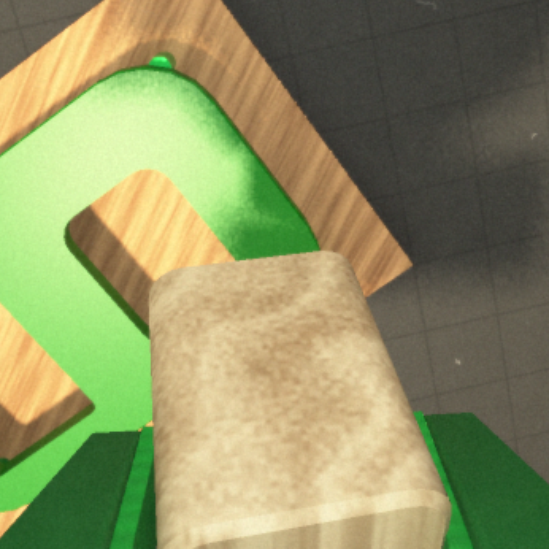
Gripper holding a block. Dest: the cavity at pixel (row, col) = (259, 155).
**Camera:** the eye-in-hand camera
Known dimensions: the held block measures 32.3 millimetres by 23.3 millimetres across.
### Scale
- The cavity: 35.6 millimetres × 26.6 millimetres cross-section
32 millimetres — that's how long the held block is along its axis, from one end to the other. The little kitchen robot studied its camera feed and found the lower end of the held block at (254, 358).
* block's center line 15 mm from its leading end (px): (275, 463)
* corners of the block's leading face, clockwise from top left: (153, 272), (345, 249), (336, 428), (176, 453)
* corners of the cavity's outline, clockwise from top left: (52, 231), (152, 158), (255, 284), (158, 352)
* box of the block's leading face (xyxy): [153, 249, 345, 453]
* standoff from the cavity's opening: 65.6 mm
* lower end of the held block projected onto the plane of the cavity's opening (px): (245, 197)
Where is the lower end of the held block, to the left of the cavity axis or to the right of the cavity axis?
right
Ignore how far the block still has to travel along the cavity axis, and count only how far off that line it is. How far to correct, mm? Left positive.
17.1 mm
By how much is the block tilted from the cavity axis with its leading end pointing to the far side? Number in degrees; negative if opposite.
-15
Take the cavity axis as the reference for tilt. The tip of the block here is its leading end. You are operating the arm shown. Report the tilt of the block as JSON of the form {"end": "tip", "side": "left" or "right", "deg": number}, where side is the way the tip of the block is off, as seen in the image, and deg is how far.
{"end": "tip", "side": "left", "deg": 9}
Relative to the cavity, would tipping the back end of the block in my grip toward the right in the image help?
No
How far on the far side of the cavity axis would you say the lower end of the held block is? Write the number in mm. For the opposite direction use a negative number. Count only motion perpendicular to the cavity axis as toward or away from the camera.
-15.9
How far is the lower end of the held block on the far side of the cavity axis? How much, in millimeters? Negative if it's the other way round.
-15.9
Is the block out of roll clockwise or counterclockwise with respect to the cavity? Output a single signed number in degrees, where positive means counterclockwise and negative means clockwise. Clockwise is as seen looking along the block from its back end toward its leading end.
-33
